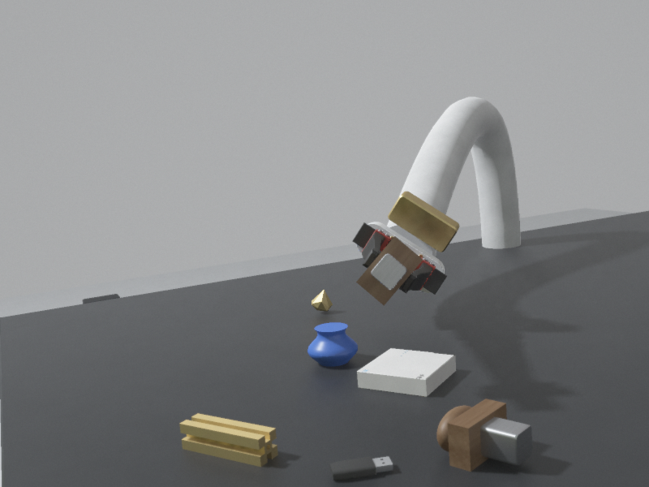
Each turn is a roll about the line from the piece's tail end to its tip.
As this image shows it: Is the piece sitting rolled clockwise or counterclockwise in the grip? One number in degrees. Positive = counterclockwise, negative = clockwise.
-7
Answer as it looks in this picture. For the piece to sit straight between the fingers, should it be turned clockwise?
No
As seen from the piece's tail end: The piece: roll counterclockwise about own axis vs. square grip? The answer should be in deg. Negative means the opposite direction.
7
